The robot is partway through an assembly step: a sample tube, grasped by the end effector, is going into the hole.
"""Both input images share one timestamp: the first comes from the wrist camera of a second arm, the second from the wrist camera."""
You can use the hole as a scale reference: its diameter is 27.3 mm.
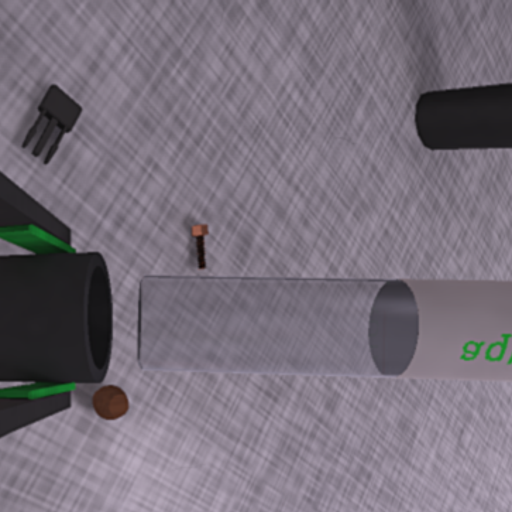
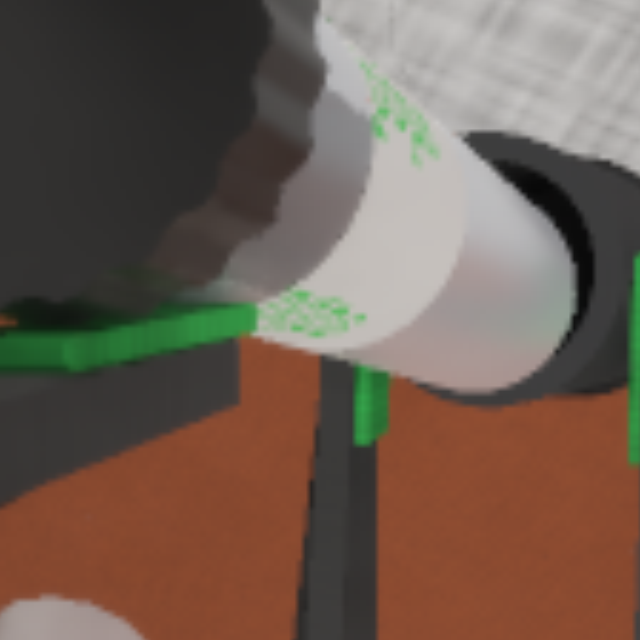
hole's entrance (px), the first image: [100, 318]
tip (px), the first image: [139, 322]
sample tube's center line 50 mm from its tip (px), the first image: [341, 327]
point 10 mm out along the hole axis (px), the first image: [137, 317]
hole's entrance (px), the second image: [486, 268]
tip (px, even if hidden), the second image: [476, 290]
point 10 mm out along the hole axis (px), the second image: [467, 267]
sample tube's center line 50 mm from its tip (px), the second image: [366, 230]
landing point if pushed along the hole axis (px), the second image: [497, 291]
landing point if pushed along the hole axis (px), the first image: [98, 323]

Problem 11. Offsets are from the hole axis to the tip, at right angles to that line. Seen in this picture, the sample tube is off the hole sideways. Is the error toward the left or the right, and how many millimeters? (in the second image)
Toward the right, 1.3 mm

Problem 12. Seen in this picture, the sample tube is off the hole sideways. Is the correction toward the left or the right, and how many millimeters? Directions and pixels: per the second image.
Toward the left, 1.3 mm

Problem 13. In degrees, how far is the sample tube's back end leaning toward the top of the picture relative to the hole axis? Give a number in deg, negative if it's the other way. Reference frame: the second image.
6

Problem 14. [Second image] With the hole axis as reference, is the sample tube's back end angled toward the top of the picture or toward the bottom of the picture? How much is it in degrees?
up, 6°

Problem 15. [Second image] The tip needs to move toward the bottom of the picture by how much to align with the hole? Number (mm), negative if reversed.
-2.8

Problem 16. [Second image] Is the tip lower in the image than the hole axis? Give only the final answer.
yes

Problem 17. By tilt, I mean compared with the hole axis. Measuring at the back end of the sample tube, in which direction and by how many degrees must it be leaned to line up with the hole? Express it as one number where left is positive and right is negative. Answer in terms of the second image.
+2°

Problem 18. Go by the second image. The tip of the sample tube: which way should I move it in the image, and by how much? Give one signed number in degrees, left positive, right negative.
-2°
